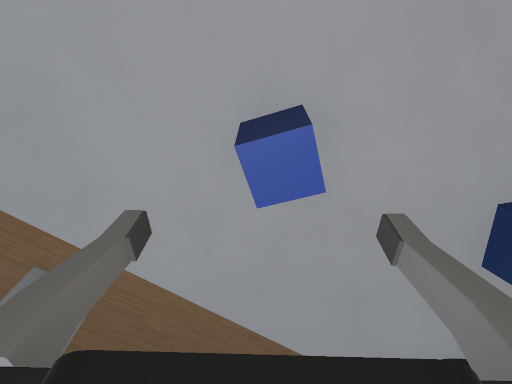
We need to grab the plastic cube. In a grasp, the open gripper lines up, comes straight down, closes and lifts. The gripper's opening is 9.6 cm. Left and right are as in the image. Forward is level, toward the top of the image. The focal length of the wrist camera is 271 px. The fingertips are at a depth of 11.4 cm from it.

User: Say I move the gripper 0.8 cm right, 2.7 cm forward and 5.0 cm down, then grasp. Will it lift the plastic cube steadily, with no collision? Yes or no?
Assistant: Yes
